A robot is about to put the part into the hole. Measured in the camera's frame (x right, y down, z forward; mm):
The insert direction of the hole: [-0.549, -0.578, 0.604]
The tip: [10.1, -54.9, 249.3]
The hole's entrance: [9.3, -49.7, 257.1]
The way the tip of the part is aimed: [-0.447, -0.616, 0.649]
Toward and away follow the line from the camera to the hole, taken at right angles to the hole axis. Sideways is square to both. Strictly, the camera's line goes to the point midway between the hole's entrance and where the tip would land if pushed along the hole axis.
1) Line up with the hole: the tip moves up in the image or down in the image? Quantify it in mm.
Down, 6.0 mm

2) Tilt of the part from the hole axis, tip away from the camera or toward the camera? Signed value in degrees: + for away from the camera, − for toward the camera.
5

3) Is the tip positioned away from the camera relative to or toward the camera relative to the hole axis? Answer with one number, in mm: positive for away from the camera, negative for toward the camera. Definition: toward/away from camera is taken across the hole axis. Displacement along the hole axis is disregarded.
-7.0

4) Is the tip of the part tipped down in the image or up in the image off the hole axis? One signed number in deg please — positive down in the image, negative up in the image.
-5
